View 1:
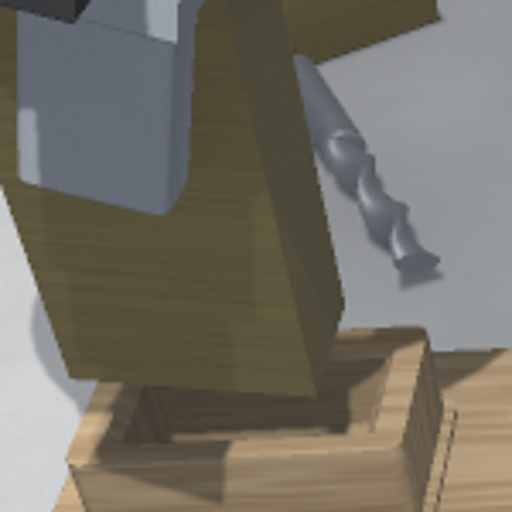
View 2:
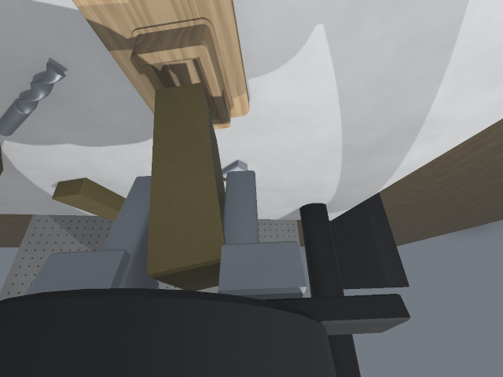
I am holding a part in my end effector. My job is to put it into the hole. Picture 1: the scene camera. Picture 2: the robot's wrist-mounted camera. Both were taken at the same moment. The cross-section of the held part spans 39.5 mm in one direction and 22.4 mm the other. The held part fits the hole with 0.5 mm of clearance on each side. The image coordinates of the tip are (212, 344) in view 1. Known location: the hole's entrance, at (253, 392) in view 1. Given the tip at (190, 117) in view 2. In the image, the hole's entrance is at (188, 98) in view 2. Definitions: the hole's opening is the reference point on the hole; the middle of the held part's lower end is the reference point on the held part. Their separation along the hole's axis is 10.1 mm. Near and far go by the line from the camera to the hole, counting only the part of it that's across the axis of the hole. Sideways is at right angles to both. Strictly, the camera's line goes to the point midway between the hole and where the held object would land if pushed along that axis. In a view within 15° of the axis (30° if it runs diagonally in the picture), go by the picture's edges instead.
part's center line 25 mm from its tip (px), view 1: (180, 231)
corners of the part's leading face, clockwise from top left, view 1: (113, 294), (340, 311), (313, 396), (78, 379)
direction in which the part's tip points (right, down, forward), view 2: [-0.20, -0.83, 0.52]
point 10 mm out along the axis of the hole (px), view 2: (187, 111)
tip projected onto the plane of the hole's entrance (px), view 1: (227, 393)
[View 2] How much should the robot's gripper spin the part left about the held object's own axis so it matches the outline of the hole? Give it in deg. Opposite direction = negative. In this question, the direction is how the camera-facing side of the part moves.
5
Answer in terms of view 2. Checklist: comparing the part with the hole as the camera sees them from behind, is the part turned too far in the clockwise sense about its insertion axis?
Yes
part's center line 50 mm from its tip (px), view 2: (196, 192)
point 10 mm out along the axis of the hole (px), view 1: (238, 343)
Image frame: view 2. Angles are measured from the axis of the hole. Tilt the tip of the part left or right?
Right
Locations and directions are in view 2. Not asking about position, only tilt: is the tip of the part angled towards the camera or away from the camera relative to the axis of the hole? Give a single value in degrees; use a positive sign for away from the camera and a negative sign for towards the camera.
9
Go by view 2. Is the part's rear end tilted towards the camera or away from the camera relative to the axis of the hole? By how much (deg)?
towards, 9°
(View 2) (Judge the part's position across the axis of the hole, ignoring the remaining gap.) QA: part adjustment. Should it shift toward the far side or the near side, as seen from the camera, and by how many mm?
Near side, 3.9 mm
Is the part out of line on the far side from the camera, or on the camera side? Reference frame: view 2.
On the far side from the camera, 3.9 mm.
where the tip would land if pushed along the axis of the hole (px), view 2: (191, 104)
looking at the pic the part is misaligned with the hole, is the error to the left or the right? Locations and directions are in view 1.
to the left
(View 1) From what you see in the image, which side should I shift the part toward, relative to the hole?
The right
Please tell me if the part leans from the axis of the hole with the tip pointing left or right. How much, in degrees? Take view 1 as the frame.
left, 1°
